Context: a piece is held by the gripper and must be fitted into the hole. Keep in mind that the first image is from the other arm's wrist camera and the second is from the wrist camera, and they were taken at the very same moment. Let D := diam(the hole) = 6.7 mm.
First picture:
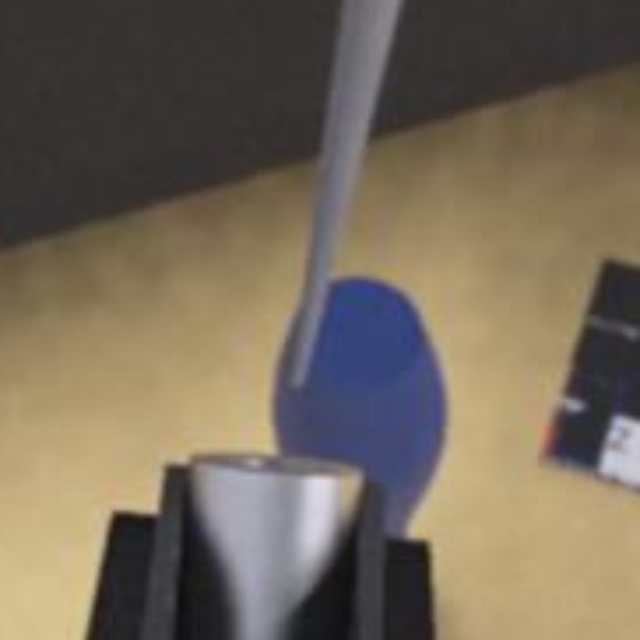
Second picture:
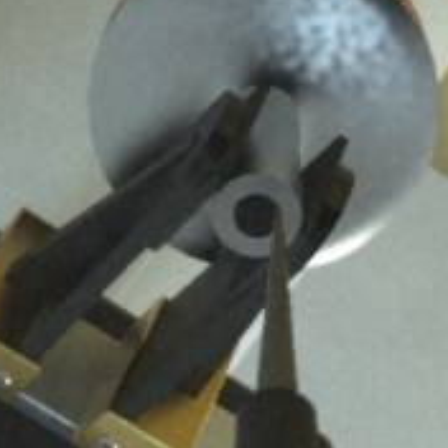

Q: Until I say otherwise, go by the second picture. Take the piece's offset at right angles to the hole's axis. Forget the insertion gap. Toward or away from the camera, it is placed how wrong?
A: Too much toward the camera
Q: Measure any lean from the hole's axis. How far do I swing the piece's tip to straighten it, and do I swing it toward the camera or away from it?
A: 11.2°, away from the camera
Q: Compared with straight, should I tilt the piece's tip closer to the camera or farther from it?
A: Farther from the camera.
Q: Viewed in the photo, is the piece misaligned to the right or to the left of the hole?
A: Right
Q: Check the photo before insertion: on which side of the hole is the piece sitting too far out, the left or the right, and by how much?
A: The right, 3.0 mm
